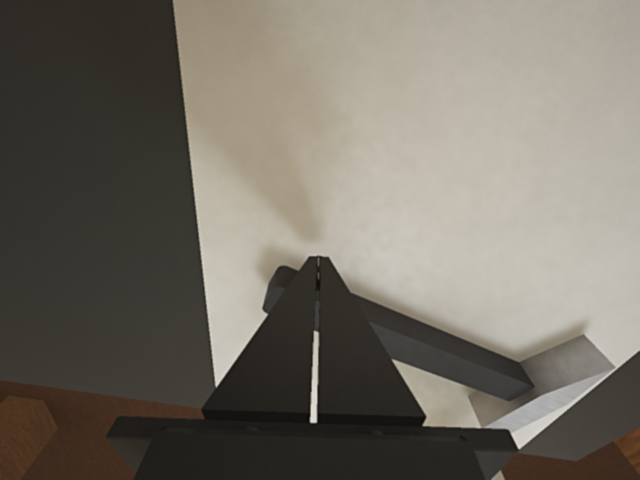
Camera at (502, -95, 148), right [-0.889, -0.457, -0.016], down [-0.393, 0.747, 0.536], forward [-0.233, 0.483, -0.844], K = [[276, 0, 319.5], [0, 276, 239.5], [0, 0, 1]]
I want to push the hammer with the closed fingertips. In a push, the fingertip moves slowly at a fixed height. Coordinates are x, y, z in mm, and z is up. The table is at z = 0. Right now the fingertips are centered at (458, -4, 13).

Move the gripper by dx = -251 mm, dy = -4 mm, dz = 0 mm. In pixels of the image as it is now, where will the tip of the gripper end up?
(595, 374)

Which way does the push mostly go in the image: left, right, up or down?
right

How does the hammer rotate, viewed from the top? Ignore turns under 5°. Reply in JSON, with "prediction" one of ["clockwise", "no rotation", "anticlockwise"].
{"prediction": "clockwise"}

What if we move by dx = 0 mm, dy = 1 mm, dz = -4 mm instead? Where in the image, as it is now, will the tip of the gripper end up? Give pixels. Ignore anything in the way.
(318, 258)

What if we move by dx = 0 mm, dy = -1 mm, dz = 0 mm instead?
(319, 261)

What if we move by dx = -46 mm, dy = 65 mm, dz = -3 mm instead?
(333, 342)
